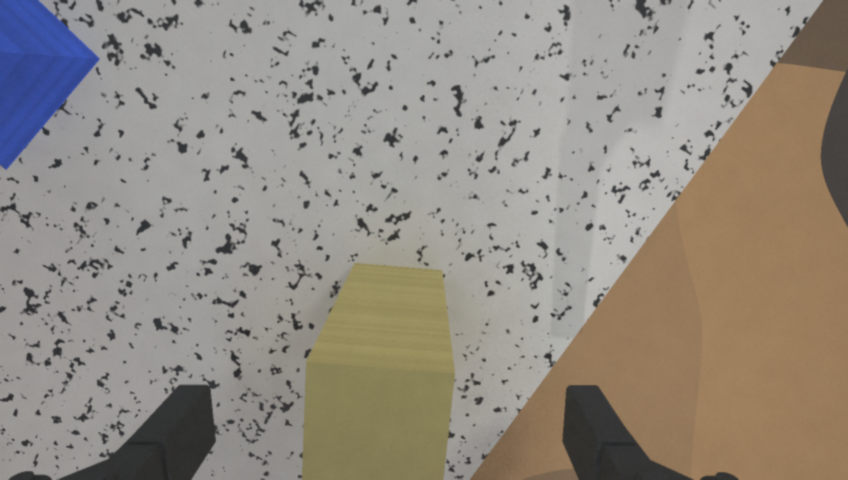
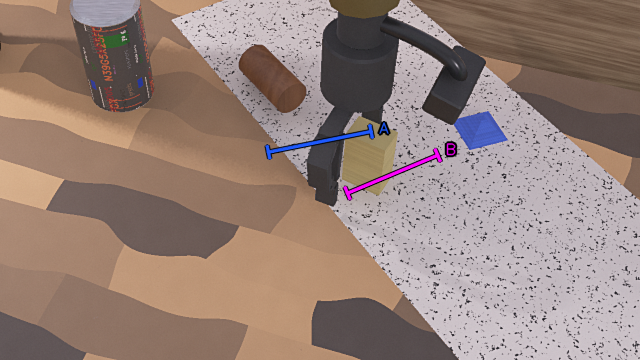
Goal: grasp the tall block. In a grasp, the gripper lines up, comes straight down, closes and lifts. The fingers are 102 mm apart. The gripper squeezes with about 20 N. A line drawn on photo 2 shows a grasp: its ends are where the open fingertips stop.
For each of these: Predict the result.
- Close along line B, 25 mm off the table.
It slips out as the fingers close.
